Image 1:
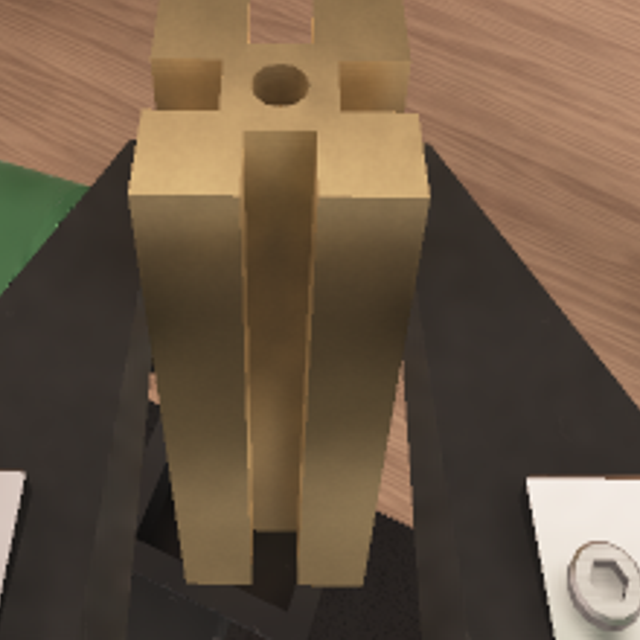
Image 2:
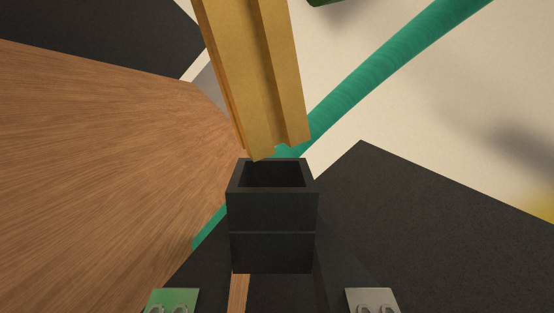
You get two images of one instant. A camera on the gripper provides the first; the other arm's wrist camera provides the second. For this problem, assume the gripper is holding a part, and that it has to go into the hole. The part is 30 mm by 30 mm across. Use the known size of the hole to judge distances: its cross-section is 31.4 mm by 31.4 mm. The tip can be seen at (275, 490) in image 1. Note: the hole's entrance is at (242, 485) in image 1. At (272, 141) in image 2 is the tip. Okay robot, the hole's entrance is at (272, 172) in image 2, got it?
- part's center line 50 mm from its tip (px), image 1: (277, 348)
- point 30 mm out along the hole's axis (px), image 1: (236, 460)
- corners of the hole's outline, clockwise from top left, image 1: (202, 374), (344, 435), (287, 612), (134, 538)
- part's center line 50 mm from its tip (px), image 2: (244, 35)
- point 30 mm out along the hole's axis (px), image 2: (272, 114)
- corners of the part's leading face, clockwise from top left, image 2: (239, 143), (285, 126), (311, 139), (253, 162)
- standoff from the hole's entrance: 14.5 mm
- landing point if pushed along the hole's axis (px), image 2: (272, 166)
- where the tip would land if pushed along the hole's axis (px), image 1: (275, 500)
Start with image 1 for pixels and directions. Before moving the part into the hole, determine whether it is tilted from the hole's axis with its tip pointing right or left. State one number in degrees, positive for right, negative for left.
0
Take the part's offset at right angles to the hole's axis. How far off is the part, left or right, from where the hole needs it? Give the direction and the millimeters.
6.6 mm right
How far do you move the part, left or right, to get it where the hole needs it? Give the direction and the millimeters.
6.6 mm left
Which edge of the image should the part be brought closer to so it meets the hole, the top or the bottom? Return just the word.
top
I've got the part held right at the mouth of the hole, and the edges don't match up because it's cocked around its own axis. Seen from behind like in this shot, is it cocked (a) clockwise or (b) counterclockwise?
b
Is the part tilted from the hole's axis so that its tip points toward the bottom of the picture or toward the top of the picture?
down
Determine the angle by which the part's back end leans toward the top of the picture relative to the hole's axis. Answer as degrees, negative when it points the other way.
15
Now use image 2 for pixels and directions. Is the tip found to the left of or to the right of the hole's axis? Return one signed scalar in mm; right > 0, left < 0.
0.0
